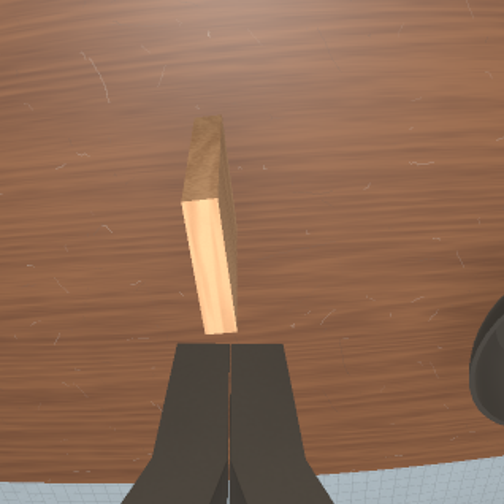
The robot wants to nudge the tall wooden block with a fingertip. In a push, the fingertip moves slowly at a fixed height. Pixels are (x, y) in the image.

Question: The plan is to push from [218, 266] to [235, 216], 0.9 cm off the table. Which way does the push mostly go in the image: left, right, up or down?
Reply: up

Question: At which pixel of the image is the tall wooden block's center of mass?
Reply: [214, 216]

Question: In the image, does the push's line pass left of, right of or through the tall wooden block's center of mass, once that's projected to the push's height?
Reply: Right of it

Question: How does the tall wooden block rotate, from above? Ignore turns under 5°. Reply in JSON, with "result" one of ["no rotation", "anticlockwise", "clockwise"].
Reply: {"result": "anticlockwise"}
